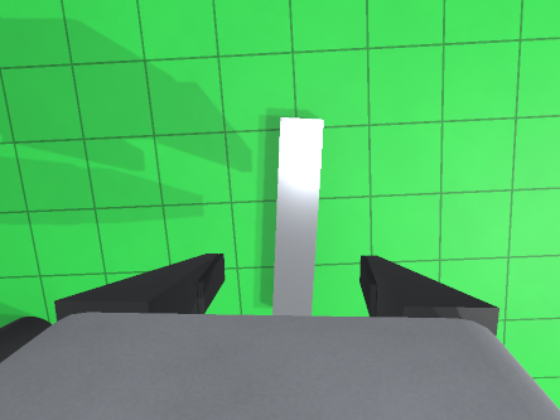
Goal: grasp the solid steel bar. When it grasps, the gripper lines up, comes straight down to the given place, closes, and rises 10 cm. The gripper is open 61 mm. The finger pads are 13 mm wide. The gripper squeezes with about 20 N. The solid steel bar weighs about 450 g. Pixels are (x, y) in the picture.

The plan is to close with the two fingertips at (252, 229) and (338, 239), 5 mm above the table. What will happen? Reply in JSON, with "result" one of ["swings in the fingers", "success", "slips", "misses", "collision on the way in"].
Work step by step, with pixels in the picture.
Way in: clear.
The fingers overlap it by 10 mm from their tips.
Width at the pads: 27 mm
Once gripped, the pads press on it head-on.
Weight: about 450 g
Center of mass: (297, 221), 11 mm horizontally from the middle of where it's gripped
The pads can hold that.
Answer: {"result": "success"}
